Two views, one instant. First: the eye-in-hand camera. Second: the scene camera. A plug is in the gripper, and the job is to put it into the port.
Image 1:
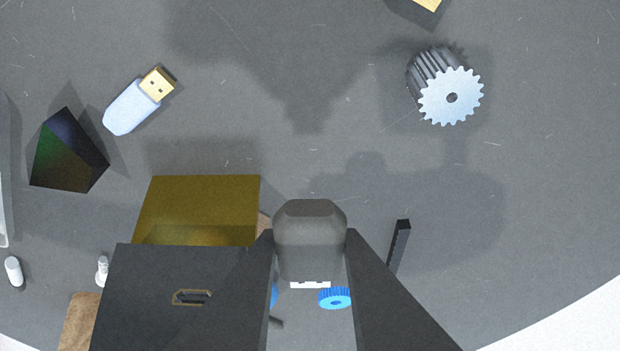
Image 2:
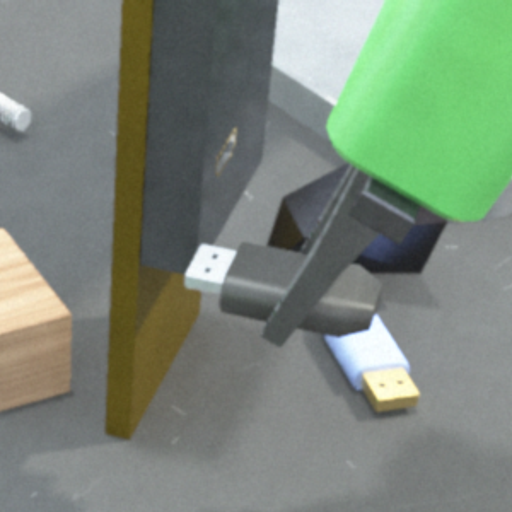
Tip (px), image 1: x=310, y=282
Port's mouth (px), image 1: x=193, y=297
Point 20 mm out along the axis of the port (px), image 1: x=178, y=271
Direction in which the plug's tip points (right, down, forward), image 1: [0.00, 0.71, 0.70]
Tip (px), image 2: x=192, y=267
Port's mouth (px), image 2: x=225, y=154
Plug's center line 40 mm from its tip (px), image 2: x=366, y=305
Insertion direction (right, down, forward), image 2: [-0.93, -0.25, 0.25]
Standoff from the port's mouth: 5.9 mm
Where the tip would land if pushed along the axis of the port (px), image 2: x=167, y=262
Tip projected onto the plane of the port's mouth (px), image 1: x=309, y=289
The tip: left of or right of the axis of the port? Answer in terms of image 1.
Right
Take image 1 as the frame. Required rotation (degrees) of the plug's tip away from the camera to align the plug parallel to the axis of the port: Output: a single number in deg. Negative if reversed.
1
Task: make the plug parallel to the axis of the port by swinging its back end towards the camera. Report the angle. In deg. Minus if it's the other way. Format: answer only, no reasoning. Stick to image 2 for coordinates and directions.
2
